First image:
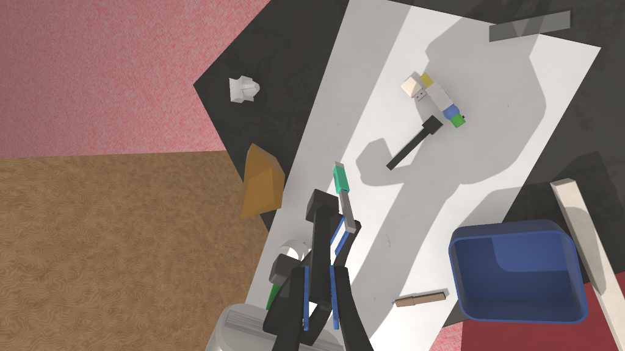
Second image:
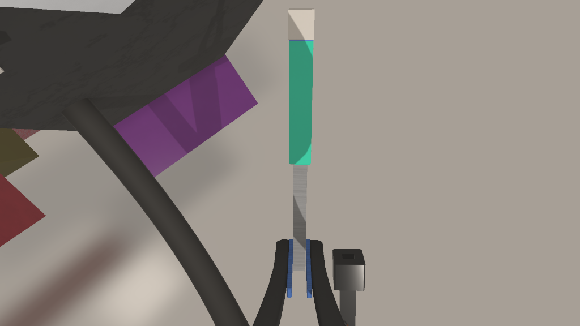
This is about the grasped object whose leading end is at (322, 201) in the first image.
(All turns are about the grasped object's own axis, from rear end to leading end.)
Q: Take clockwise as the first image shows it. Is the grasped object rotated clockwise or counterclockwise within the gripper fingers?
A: clockwise

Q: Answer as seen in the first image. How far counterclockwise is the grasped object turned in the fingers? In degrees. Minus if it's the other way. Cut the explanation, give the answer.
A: -24

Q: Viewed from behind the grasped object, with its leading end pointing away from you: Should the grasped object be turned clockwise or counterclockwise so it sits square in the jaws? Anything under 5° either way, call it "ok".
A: counterclockwise
